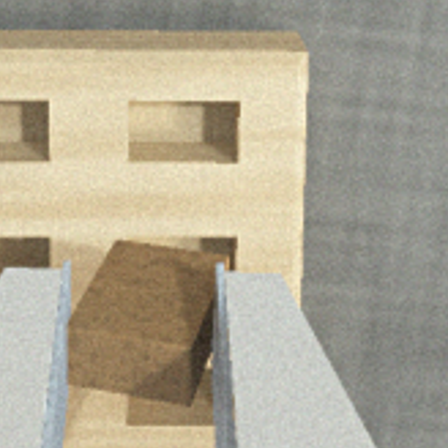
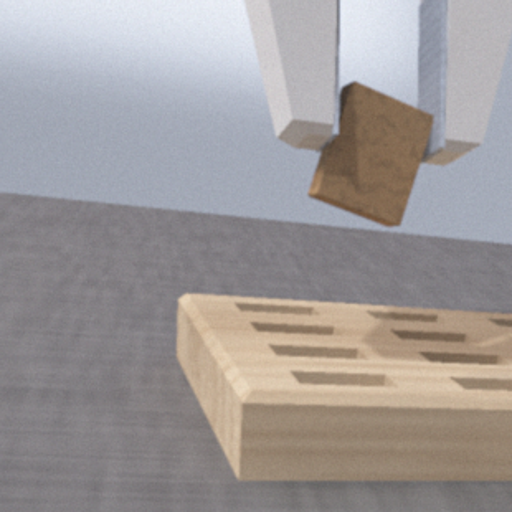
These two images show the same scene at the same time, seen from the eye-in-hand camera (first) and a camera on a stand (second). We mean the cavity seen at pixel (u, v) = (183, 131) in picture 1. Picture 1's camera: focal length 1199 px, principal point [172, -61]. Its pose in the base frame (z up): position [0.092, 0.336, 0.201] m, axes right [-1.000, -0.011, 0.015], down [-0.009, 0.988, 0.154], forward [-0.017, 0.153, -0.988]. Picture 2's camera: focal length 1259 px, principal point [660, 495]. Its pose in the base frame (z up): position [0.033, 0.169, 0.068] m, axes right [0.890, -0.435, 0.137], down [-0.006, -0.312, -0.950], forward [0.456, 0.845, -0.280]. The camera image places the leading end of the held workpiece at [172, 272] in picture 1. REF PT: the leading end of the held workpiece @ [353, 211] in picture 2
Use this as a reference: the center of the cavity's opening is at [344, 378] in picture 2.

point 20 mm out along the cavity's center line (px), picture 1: [187, 175]
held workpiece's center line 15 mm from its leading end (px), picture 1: [141, 336]
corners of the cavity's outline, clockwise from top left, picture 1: [127, 100], [240, 101], [238, 163], [127, 162]
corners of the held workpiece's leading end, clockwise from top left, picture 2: [307, 196], [316, 194], [400, 227], [388, 227]
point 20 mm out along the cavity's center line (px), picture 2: [351, 270]
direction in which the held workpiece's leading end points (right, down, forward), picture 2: [-0.31, 0.95, 0.03]
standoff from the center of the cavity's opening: 29.2 mm
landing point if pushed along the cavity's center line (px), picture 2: [343, 366]
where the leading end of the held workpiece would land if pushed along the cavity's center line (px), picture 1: [169, 195]

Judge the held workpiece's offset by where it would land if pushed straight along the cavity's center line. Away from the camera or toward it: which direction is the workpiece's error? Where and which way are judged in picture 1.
Away from the camera.

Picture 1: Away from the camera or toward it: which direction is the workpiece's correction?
Toward the camera.

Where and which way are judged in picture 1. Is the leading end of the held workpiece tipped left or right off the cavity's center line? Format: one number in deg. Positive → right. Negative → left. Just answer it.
+16

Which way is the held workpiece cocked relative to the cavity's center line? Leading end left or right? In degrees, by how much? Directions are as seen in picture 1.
16° right

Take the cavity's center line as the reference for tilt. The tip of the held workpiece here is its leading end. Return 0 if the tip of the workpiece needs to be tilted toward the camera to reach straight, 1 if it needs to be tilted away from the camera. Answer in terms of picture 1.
1
